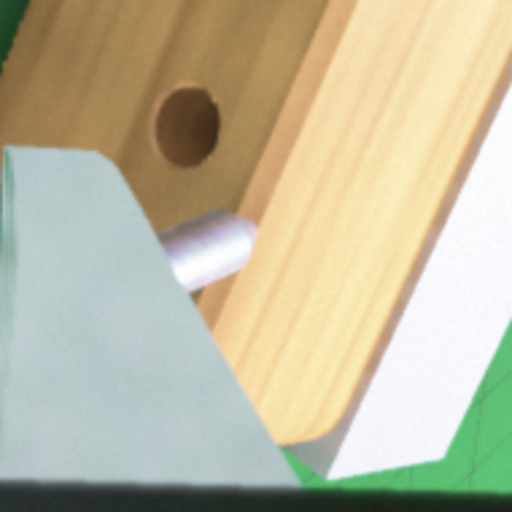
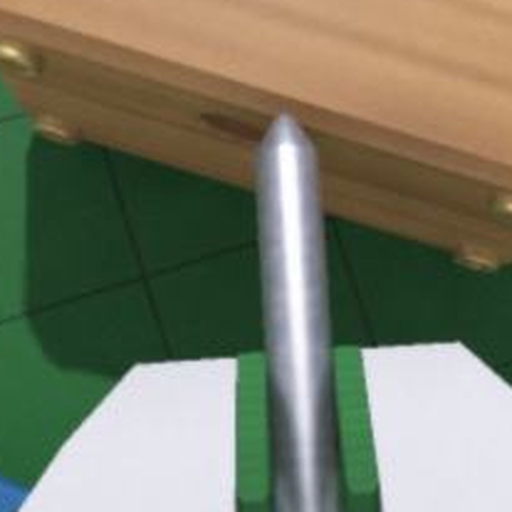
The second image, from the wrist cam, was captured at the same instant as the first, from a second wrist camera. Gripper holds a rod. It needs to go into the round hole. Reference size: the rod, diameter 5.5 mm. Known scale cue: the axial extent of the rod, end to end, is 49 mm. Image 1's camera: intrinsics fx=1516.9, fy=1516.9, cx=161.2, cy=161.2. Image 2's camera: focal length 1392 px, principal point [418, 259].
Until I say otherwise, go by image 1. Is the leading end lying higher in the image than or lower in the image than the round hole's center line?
lower
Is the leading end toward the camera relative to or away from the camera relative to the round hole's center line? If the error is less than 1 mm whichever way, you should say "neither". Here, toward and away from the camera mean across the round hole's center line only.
toward
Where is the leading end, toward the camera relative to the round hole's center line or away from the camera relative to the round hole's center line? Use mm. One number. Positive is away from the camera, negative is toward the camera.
-9
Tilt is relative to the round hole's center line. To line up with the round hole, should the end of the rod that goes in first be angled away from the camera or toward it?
away
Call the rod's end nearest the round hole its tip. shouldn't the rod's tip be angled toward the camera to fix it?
no
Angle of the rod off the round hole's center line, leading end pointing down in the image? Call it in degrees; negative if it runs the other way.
-19.5
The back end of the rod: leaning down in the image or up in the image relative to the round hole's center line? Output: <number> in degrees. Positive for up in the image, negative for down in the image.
-19.5
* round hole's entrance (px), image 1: [184, 126]
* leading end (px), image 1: [251, 228]
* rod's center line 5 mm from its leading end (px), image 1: [212, 245]
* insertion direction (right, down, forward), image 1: [0.61, 0.07, 0.79]
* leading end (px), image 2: [283, 117]
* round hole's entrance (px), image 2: [236, 131]
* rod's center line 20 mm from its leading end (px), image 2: [298, 349]
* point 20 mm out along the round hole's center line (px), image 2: [169, 335]
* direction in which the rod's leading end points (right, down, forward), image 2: [-0.08, -0.98, 0.18]
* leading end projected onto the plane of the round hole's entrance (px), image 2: [285, 112]
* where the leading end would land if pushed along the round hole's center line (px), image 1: [253, 228]
